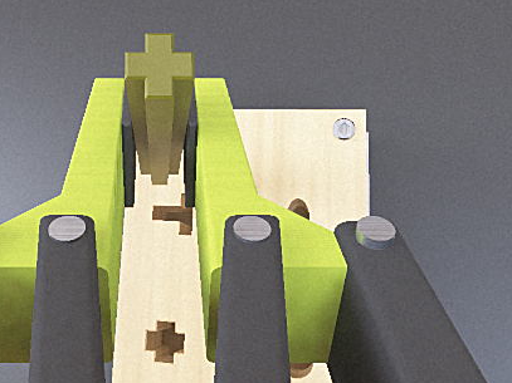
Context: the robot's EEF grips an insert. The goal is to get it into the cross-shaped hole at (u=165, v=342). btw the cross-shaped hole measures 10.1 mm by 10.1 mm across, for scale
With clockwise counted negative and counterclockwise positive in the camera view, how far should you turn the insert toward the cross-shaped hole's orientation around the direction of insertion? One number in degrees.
-4°
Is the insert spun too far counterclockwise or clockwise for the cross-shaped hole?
Counterclockwise
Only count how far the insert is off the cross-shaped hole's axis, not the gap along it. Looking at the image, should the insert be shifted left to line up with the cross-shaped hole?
Yes
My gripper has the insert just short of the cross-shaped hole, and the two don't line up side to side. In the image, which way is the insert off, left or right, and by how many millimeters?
Right, 4.3 mm
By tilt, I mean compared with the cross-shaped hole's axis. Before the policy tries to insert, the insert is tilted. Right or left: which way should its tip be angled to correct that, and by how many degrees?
Right, 14 degrees
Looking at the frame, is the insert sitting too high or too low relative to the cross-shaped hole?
Too high
